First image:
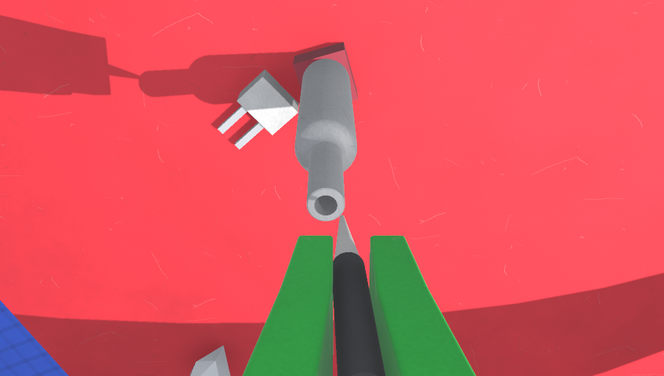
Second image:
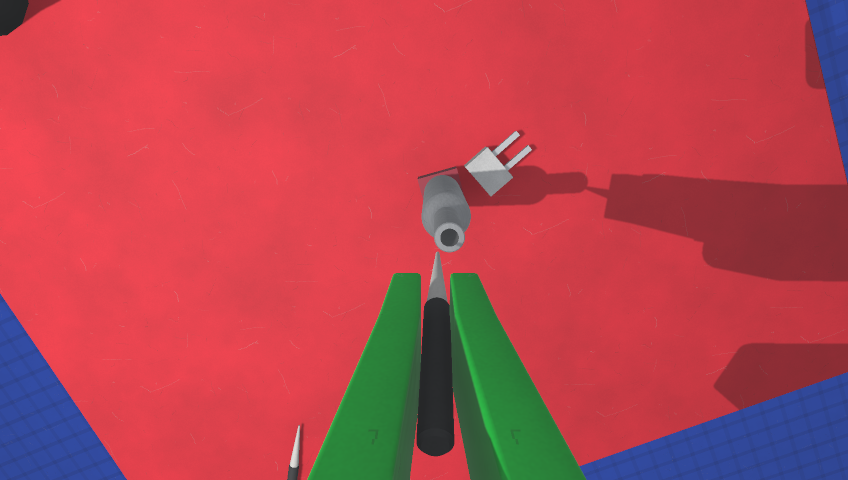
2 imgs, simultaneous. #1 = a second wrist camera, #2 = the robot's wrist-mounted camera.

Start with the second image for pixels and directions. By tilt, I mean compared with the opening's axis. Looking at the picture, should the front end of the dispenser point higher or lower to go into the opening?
lower

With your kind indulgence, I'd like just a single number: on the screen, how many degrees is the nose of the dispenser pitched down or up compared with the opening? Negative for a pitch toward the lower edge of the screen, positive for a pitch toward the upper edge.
+12°

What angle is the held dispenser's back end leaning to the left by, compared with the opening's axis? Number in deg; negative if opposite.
1

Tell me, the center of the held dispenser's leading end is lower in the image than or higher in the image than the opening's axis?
lower

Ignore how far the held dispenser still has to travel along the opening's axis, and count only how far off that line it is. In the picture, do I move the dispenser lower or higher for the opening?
Move it higher in the picture.
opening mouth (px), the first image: (325, 205)
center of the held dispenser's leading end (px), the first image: (341, 217)
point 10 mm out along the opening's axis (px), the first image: (325, 222)
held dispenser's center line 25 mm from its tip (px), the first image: (346, 250)
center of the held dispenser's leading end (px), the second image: (437, 253)
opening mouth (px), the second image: (449, 237)
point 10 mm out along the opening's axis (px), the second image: (450, 244)
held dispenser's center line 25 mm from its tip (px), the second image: (437, 289)
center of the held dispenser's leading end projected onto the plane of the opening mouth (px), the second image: (437, 245)
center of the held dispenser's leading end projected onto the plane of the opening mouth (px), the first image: (341, 197)
